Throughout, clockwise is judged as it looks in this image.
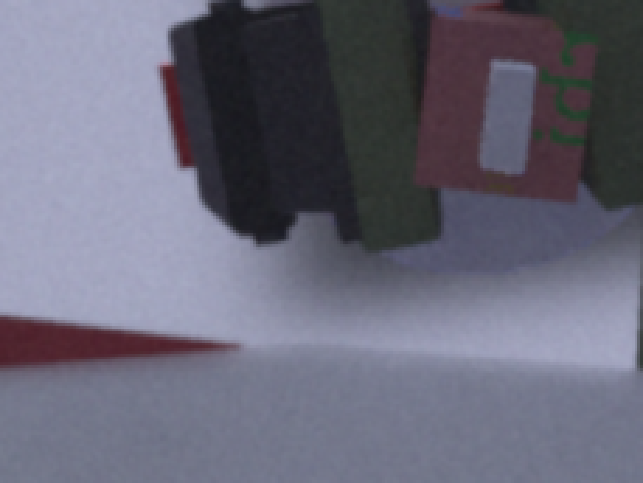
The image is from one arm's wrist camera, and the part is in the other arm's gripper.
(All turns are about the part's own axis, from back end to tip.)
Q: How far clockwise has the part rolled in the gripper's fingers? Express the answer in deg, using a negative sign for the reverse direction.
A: +17
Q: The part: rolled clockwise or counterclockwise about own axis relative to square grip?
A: clockwise
